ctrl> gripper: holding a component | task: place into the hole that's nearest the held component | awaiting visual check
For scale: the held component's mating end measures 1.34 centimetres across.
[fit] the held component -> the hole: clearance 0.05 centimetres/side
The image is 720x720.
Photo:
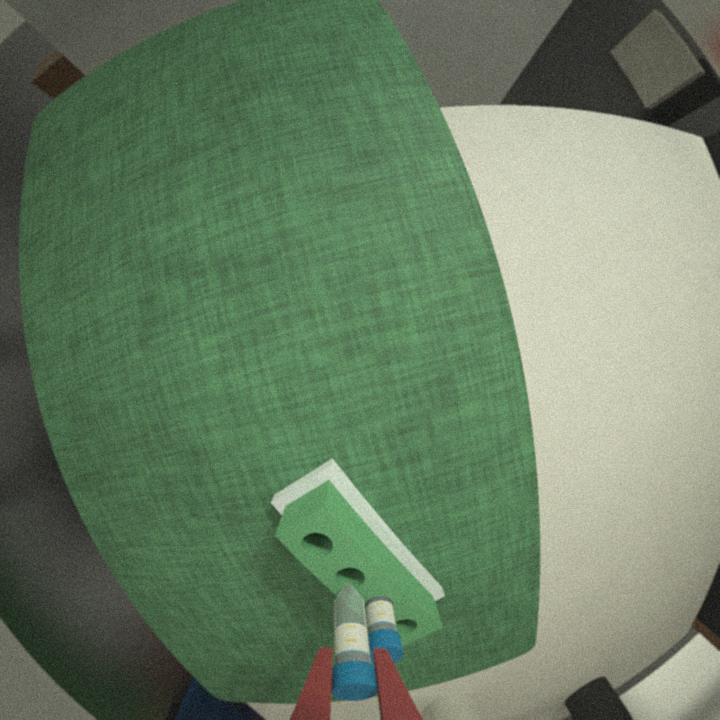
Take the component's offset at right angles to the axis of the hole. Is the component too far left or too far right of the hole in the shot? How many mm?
Left, 1 mm

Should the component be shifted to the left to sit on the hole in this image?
No

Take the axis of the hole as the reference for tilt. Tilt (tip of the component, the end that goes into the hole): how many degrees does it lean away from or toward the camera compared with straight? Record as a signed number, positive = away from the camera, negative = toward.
-2°

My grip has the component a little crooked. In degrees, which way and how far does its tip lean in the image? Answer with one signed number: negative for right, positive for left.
2°

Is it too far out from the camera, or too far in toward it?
Too far out from the camera, 5 mm.
